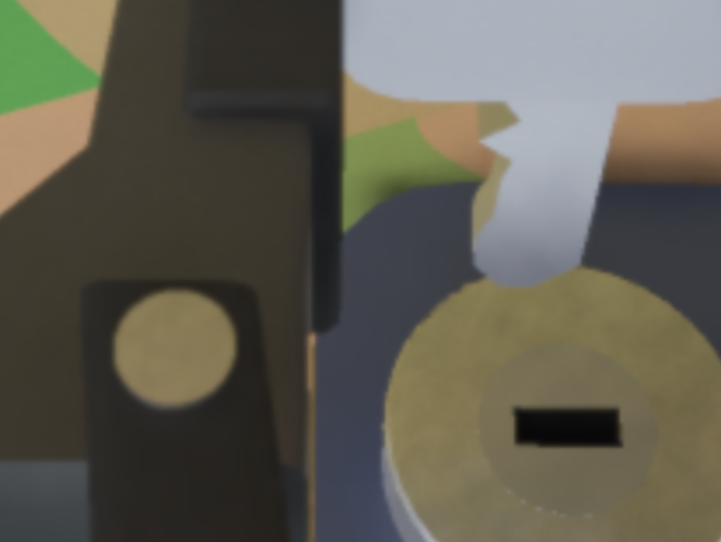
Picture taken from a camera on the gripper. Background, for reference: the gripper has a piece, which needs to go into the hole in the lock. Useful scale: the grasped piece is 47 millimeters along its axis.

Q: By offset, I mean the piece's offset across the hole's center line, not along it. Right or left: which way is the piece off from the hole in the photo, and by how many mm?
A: Left, 5.9 mm

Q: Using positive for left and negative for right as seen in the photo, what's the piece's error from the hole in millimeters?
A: +5.9 mm

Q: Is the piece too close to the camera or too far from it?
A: Too close
